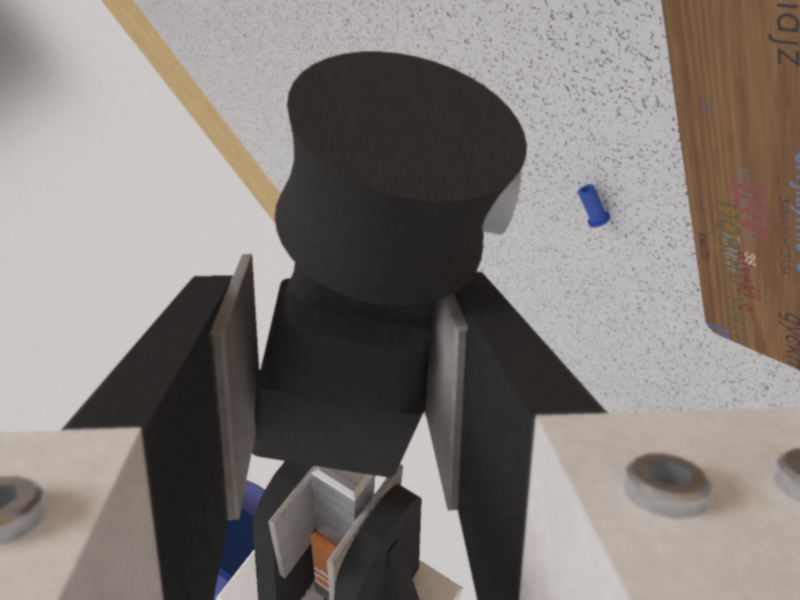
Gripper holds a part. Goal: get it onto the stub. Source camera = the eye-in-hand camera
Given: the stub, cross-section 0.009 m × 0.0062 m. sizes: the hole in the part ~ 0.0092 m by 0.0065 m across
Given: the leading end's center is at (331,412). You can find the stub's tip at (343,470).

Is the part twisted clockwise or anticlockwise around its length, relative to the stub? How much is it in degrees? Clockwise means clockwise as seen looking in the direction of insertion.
Anticlockwise, 29°

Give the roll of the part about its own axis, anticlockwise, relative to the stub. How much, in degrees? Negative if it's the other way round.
+29
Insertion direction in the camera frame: [-0.05, 0.64, 0.77]
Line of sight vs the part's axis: 31°

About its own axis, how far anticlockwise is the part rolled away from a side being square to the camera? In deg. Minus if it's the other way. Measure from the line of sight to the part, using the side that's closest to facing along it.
+6
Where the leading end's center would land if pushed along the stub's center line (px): (333,481)
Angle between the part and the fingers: 60°
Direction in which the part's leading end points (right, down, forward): [-0.21, 0.62, 0.75]

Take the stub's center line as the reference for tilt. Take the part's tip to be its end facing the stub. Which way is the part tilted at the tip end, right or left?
Left

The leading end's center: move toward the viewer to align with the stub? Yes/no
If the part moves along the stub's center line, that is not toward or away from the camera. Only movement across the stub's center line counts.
No

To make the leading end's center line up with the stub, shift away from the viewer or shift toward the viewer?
Away
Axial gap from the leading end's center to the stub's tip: 22.0 mm

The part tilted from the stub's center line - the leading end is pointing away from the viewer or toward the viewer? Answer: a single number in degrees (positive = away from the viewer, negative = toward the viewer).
+1
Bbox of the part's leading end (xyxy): [248, 351, 403, 480]

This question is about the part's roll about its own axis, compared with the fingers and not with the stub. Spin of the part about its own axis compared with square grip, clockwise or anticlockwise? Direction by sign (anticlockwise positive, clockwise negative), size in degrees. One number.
-8

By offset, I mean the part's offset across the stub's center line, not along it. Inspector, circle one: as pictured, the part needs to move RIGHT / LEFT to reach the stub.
Right
